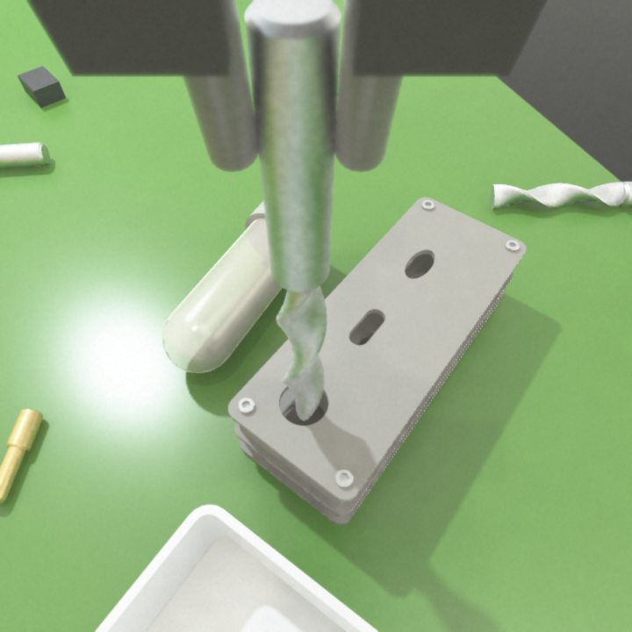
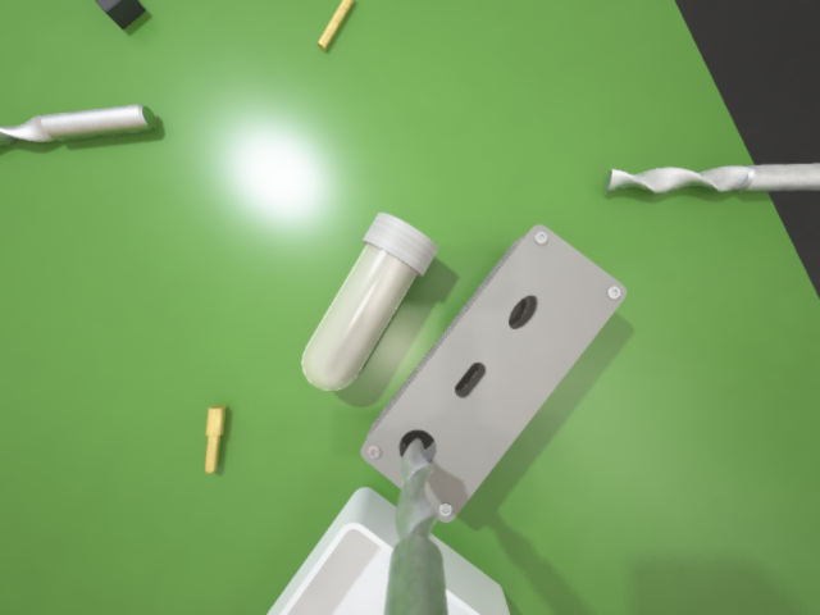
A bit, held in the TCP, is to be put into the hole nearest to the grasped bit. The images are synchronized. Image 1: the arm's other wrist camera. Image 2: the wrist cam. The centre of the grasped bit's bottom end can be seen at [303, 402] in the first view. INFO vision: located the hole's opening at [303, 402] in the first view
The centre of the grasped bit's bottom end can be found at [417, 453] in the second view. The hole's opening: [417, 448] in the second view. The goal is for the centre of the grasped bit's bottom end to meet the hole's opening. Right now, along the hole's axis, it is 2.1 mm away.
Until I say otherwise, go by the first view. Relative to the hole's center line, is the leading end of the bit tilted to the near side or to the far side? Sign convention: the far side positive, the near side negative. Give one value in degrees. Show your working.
If it were straight, the bit would be seen about 25° from end-on
It's seen about 25° from end-on
Its rear end leans 25 - 25 = 0°
Final answer: 0
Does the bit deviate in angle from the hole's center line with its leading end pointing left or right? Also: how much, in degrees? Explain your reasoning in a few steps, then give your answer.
Leading end at [303, 402]
50 mm back along its center line: [301, 313]
If it were straight, that would be at [301, 313]
The difference has a component of 0.3 px right
At about 4.17 px/mm, that's 0.3 / 4.17 = 0.1 mm
Its rear end leans asin(0.1 / 50) = 0° that way
Final answer: 0°
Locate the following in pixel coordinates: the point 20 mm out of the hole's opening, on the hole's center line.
[302, 373]
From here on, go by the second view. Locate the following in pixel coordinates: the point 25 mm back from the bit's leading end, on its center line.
[417, 480]
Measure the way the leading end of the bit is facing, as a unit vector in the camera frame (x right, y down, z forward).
[0.03, 0.03, 1.00]
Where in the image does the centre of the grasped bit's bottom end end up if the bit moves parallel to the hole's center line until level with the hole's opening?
[417, 451]
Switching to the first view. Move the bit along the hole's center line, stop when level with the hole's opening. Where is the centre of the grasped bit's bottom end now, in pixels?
[304, 405]
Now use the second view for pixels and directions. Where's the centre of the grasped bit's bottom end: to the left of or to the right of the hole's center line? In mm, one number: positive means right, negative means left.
0.1
